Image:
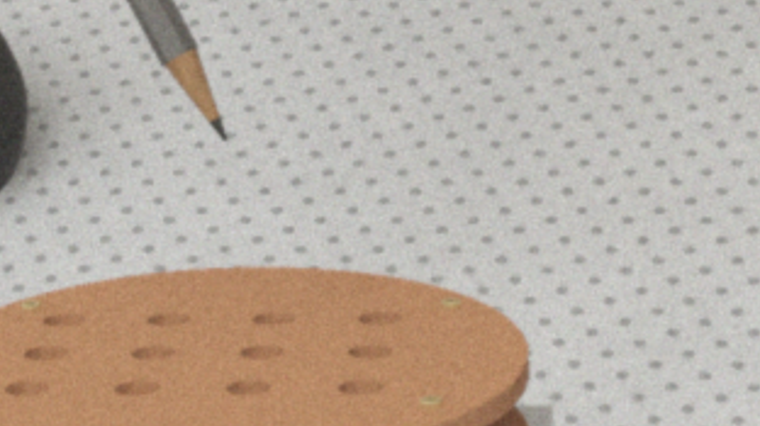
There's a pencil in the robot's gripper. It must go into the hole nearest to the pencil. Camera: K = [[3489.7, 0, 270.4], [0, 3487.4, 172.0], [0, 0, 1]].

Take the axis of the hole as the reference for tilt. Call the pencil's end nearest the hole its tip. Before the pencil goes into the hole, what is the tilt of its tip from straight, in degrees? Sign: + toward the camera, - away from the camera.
+21.3°

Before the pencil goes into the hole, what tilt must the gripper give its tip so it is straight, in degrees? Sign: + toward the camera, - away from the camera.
-21.3°

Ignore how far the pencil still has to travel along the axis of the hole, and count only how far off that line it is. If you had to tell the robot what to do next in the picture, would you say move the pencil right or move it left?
I'd say move it right.

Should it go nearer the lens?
Yes

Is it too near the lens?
No

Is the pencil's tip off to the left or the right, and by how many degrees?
The right, 25.6°

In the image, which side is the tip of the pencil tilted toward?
Right

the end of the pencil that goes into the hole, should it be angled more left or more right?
left
